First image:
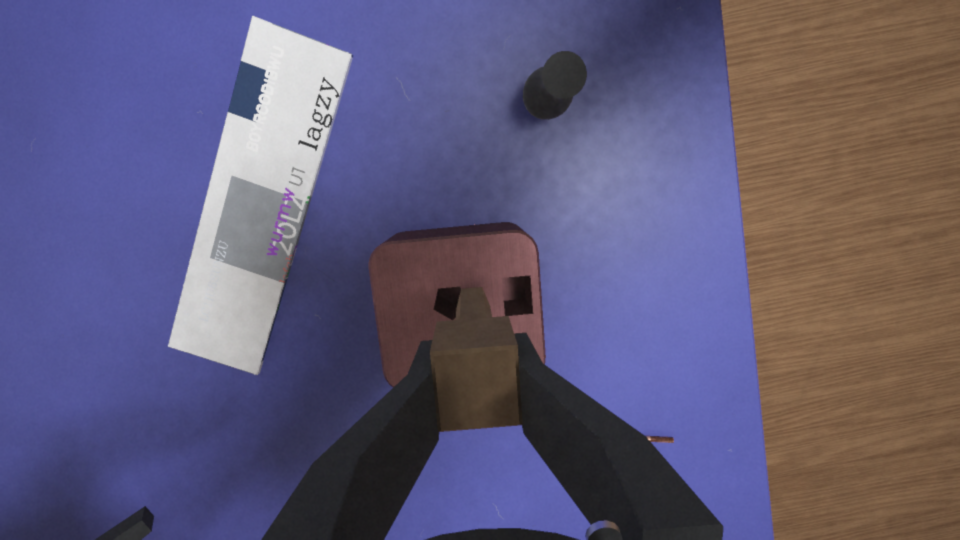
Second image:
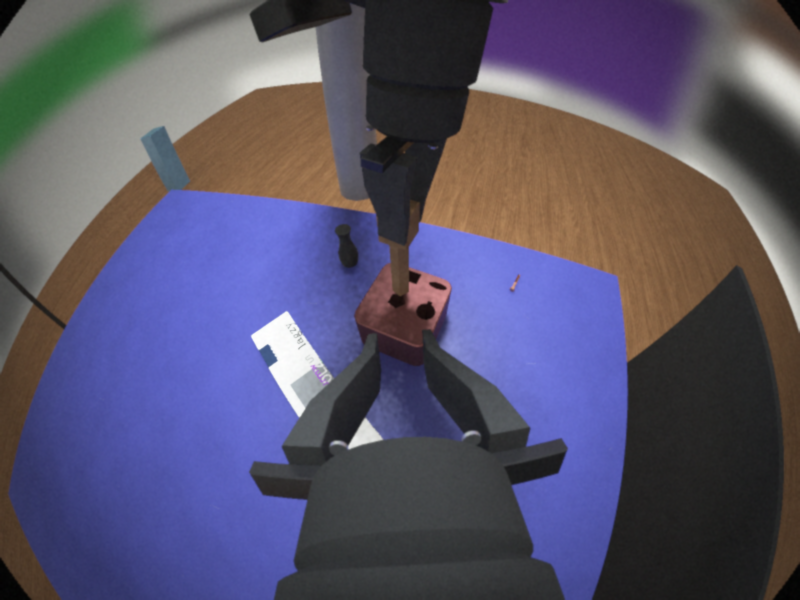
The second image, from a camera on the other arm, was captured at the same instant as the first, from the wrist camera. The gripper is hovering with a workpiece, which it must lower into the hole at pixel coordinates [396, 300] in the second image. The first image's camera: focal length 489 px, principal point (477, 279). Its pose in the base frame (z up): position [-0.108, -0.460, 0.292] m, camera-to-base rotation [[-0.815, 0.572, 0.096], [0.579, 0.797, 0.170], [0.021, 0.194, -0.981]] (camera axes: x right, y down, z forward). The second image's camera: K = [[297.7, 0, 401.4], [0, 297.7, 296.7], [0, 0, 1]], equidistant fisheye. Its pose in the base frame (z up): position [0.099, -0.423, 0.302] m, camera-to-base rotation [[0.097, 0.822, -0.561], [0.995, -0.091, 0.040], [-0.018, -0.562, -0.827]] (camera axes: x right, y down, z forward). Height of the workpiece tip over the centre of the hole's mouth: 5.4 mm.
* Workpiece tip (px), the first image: (472, 301)
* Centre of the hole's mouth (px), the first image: (450, 302)
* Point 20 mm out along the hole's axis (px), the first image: (449, 312)
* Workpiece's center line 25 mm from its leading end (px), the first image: (473, 315)
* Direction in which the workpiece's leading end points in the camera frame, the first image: [-0.02, -0.19, 0.98]
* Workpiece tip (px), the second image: (401, 289)
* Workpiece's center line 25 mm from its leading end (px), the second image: (400, 273)
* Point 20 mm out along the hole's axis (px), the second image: (396, 289)
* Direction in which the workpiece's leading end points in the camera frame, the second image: [0.02, 0.56, 0.83]
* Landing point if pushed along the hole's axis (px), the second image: (401, 292)
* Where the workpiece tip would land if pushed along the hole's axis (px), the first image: (472, 299)
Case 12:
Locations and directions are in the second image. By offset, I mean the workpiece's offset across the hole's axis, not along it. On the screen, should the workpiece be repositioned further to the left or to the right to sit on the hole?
It should be repositioned further to the left.
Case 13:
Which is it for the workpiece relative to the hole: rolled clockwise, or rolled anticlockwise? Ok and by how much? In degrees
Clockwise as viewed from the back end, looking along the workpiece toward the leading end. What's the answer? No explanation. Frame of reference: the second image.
0.8 deg clockwise
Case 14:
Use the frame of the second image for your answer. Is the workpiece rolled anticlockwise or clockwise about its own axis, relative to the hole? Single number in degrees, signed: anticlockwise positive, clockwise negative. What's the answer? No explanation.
-0.8
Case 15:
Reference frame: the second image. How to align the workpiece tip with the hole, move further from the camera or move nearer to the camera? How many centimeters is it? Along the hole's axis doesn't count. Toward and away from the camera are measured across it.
1.0 cm nearer
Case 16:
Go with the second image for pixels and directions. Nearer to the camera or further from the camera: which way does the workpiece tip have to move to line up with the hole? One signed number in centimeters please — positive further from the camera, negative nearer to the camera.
-1.0
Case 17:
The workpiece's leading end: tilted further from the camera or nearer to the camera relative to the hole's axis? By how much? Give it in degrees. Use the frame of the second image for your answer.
0.0 deg
